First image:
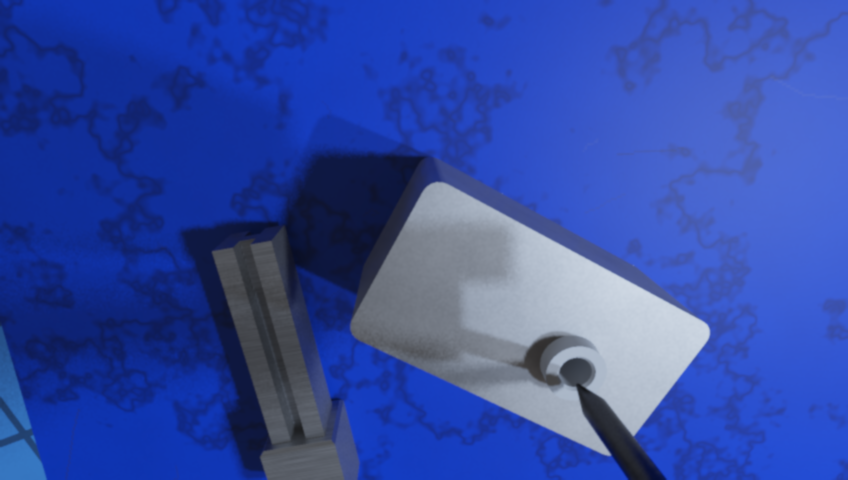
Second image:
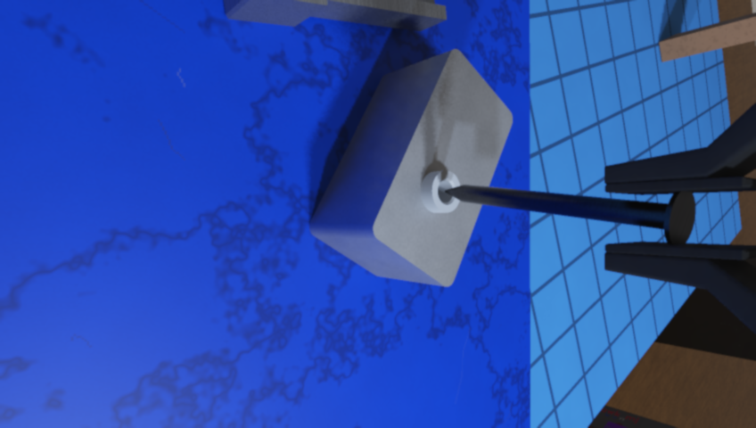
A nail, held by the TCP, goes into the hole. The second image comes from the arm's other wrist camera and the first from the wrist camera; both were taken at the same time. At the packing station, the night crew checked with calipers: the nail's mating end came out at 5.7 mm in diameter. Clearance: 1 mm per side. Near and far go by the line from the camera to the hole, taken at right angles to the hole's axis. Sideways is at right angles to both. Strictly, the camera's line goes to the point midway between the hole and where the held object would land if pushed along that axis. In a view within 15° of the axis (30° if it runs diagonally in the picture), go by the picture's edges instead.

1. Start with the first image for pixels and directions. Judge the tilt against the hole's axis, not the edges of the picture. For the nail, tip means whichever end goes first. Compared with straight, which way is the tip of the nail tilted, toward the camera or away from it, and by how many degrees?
Toward the camera, 6°
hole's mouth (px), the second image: (446, 191)
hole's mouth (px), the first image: (576, 373)
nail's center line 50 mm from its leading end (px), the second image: (587, 207)
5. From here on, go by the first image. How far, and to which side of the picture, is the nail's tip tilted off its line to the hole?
5° to the left
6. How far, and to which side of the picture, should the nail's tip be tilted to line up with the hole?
5° to the right
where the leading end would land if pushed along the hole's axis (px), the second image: (442, 191)
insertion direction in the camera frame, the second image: [-0.63, 0.00, 0.78]
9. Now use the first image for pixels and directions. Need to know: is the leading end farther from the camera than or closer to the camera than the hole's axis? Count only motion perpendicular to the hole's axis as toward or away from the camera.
farther
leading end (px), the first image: (577, 384)
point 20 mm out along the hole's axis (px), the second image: (495, 188)
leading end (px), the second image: (445, 191)
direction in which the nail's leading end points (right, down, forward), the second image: [-0.58, -0.13, 0.80]
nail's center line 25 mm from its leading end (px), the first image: (635, 463)
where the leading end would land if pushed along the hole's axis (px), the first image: (575, 381)
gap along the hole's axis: 1.4 mm
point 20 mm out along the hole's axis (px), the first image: (607, 428)
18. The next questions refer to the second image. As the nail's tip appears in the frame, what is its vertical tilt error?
Tip tilted up
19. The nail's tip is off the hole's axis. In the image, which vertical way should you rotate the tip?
Down
